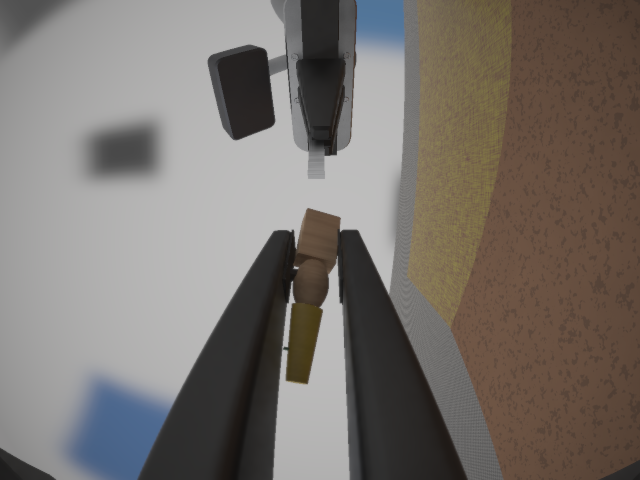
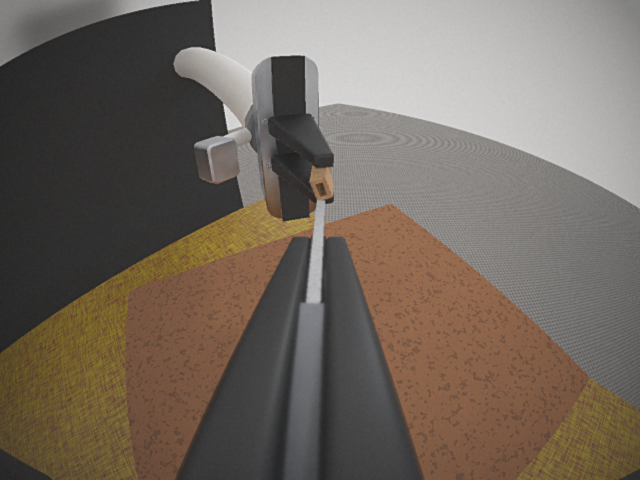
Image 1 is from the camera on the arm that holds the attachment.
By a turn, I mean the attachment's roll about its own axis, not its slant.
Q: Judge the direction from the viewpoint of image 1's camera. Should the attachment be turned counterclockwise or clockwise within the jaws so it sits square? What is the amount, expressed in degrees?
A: counterclockwise, 18°

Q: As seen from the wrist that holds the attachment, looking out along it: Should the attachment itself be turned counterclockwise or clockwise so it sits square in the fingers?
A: counterclockwise

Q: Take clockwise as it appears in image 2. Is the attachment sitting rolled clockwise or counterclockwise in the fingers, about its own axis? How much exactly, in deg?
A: counterclockwise, 18°
